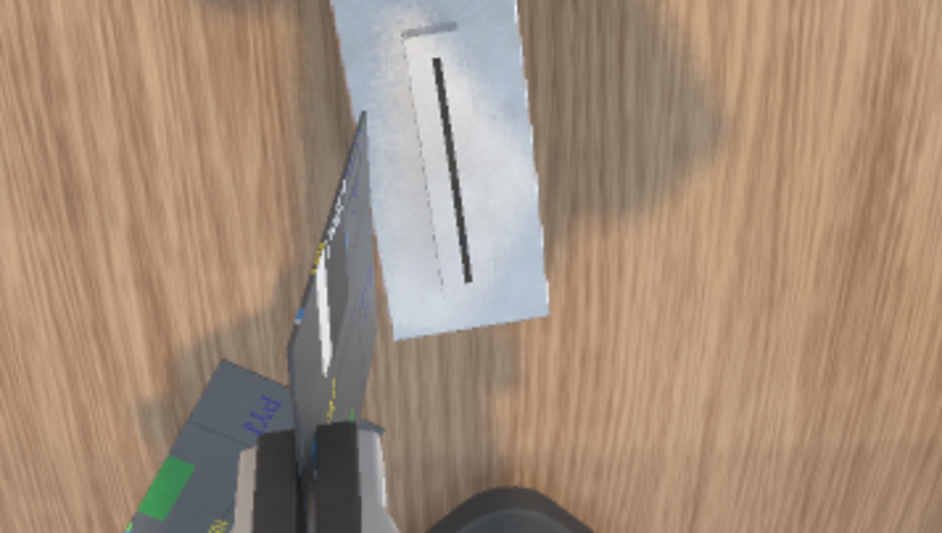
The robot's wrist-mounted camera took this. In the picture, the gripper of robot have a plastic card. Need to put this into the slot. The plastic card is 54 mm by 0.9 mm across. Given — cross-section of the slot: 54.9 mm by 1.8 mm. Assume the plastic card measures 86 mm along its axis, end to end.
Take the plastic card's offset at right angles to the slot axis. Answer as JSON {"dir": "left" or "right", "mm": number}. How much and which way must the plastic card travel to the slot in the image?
{"dir": "right", "mm": 20}
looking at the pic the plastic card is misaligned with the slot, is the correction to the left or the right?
to the right
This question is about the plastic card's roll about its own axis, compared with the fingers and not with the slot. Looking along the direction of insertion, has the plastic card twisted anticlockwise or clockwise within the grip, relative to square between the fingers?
clockwise
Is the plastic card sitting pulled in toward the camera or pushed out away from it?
Pushed out away from the camera, 4 mm.
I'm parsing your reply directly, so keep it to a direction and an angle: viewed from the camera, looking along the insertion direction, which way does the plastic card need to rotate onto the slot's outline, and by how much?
counterclockwise 7°
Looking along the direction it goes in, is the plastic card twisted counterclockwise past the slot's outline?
No.
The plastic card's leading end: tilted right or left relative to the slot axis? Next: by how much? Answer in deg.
right, 9°
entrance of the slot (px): [453, 175]
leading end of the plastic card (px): [370, 227]
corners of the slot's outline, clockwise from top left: [432, 61], [440, 59], [472, 280], [464, 281]
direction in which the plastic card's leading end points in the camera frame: [0.16, -0.55, 0.82]
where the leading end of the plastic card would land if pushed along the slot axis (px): [368, 207]
